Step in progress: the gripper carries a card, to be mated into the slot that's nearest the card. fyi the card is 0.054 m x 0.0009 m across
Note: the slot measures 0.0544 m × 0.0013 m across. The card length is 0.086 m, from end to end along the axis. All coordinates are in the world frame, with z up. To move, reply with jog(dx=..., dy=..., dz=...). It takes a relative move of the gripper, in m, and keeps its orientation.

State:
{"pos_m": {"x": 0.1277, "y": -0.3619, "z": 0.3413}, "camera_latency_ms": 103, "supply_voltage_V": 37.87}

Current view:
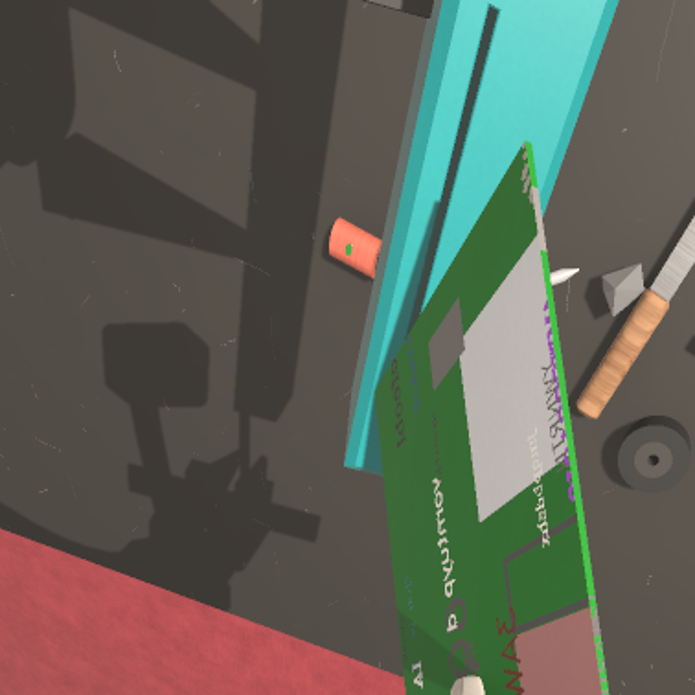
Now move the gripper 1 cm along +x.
jog(dx=0.0100, dy=0.0000, dz=0.0000)

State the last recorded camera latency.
103 ms
